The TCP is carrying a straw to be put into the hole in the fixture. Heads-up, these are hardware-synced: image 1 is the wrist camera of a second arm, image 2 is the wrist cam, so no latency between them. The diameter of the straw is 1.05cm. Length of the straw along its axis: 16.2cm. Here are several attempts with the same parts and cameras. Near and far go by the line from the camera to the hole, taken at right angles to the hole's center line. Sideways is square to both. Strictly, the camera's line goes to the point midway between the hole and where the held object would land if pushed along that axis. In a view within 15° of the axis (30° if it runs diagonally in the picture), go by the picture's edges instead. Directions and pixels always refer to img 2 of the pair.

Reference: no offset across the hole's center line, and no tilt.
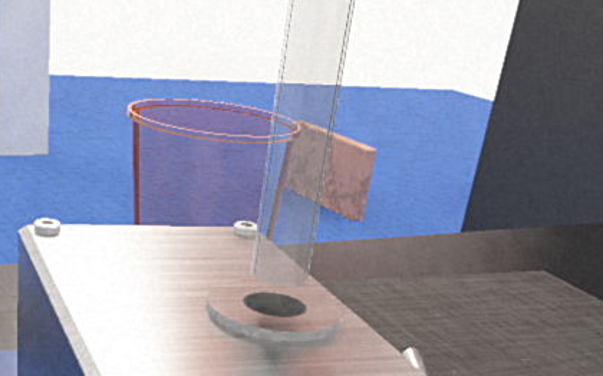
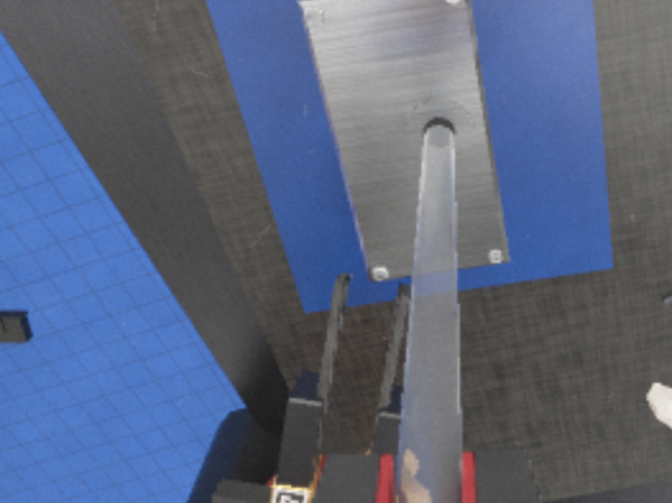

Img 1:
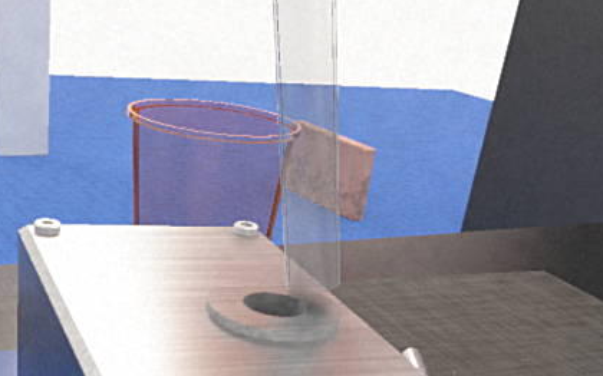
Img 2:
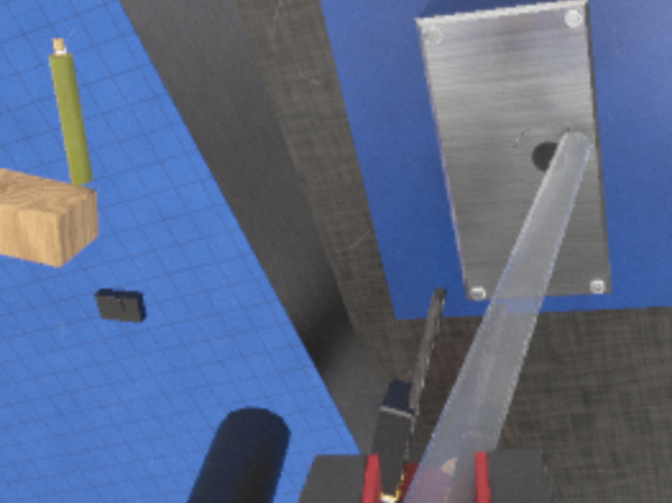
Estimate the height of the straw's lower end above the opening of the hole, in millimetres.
2.2 mm

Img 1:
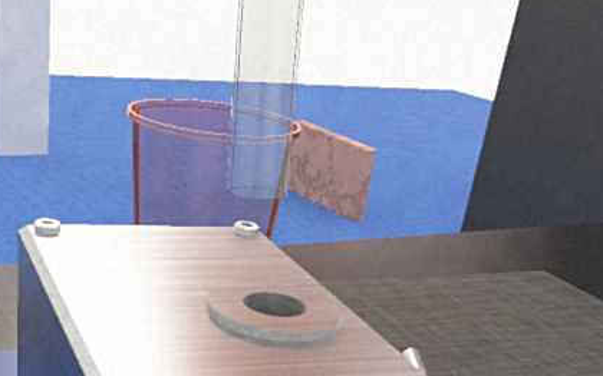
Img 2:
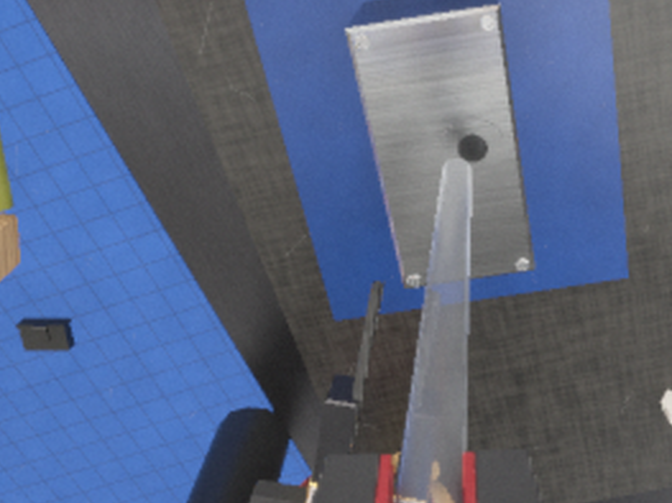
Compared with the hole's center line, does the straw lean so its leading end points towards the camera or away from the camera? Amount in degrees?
away, 4.0 deg
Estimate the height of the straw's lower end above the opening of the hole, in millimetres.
20.5 mm

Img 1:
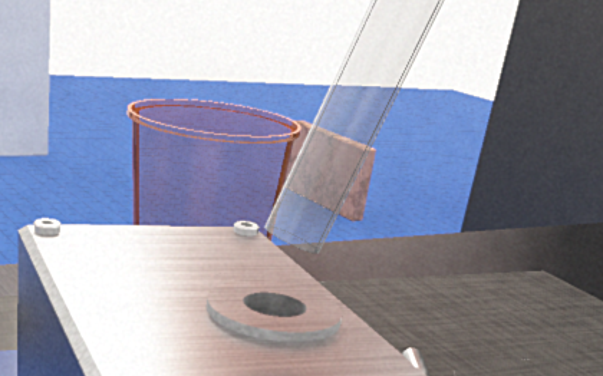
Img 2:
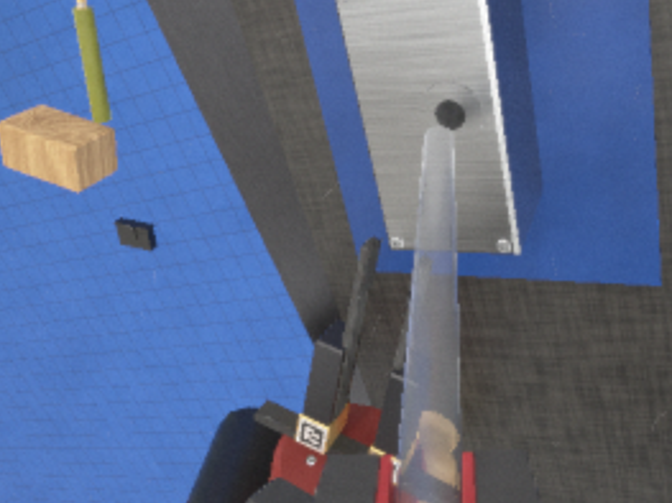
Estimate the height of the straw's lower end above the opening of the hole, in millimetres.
13.7 mm

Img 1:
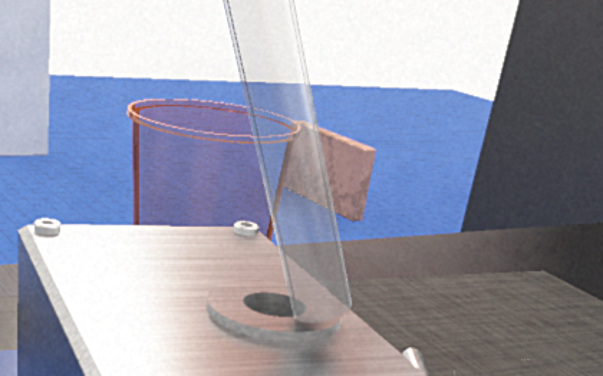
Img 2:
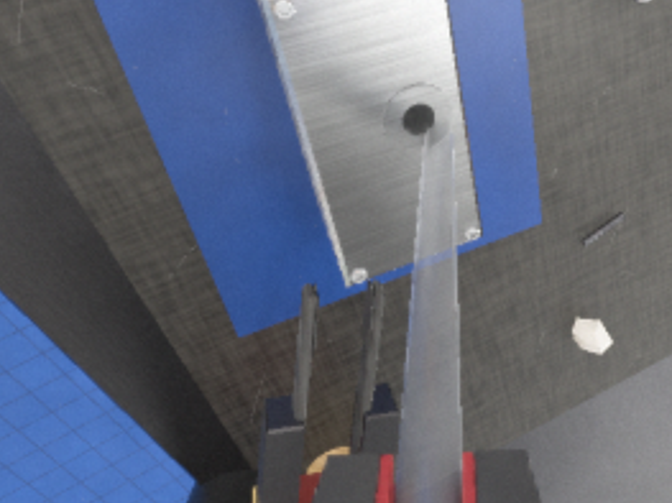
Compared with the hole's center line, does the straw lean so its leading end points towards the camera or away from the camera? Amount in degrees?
away, 13.9 deg
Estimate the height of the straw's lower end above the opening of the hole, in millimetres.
2.5 mm
